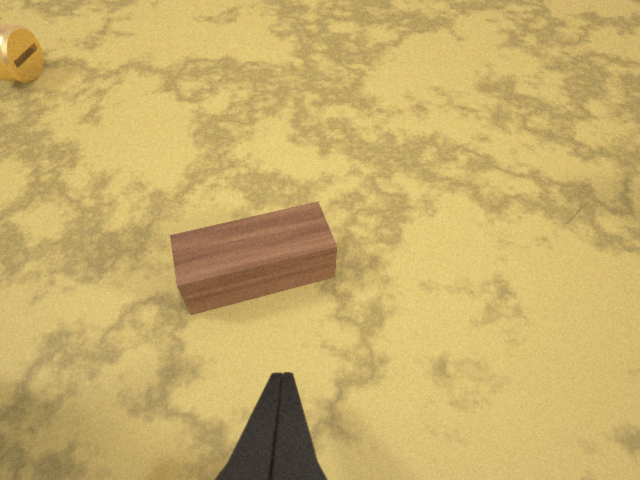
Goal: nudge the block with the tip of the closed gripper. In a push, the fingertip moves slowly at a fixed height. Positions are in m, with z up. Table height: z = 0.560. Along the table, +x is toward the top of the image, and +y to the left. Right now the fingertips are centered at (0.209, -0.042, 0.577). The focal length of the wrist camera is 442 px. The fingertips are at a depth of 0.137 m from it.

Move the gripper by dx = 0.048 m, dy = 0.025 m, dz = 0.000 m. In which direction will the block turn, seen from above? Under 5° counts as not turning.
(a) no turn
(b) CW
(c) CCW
b

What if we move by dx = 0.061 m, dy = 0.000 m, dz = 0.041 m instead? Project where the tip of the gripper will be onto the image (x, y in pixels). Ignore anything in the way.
(284, 145)
